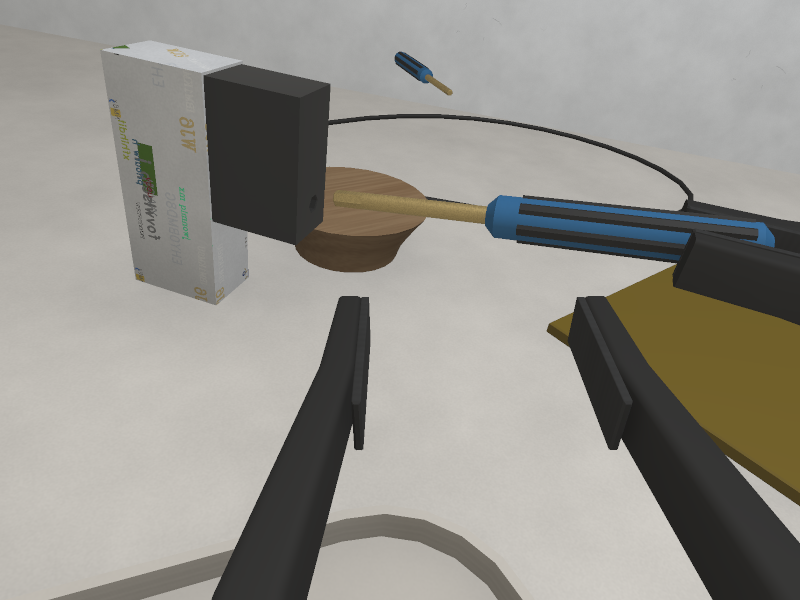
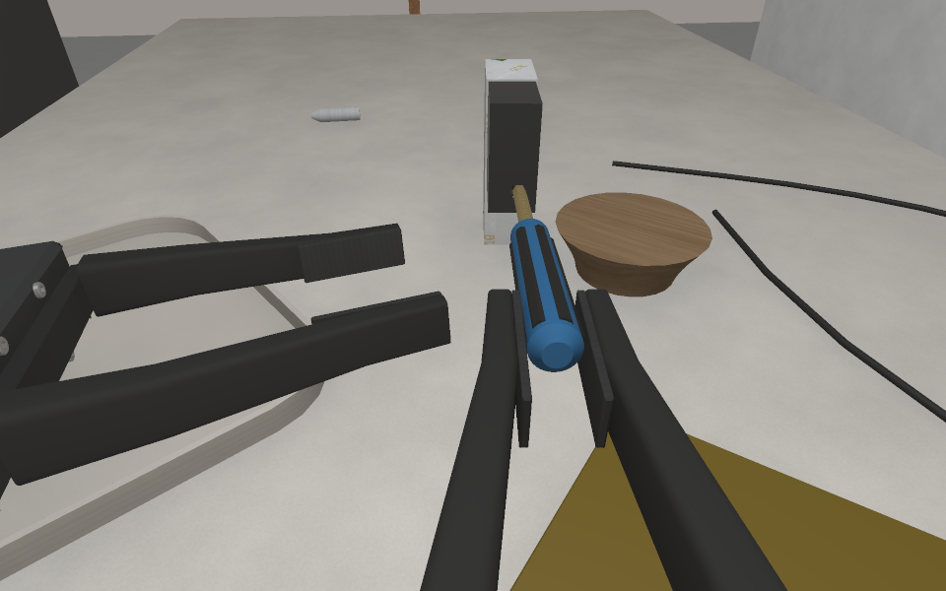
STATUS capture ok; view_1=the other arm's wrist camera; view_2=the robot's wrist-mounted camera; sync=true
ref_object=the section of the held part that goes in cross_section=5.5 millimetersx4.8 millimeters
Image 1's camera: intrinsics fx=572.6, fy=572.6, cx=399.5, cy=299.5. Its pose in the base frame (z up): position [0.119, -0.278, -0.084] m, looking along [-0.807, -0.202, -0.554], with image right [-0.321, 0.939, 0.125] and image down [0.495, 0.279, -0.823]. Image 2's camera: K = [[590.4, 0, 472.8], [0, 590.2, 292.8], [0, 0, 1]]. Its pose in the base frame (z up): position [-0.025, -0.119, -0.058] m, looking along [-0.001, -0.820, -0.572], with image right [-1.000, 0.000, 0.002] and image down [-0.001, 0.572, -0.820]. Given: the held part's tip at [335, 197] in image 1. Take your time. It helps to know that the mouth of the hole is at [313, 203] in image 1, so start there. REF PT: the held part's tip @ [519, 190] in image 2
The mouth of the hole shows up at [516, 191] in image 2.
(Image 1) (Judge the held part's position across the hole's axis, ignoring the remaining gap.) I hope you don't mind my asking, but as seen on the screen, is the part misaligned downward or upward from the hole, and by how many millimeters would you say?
Upward, 4 mm
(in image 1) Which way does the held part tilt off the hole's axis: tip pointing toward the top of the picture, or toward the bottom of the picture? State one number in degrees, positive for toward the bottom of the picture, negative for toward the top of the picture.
7
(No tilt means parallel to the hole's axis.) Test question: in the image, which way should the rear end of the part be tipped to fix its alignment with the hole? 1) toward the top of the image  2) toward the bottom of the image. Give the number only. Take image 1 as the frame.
2
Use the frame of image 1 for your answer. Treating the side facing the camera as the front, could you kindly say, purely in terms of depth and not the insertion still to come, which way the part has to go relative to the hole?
Toward the back
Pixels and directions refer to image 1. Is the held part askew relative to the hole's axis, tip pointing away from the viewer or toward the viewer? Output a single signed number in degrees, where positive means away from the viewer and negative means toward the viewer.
4
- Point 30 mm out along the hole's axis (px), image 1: [396, 226]
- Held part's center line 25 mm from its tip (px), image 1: [407, 206]
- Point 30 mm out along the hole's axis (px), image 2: [521, 224]
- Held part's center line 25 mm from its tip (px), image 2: [523, 209]
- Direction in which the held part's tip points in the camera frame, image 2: [0.00, -0.45, 0.90]
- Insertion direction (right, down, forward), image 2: [0.00, -0.57, 0.82]
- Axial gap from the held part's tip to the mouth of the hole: 8 mm
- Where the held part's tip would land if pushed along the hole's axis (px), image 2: [517, 182]
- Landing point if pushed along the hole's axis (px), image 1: [314, 192]
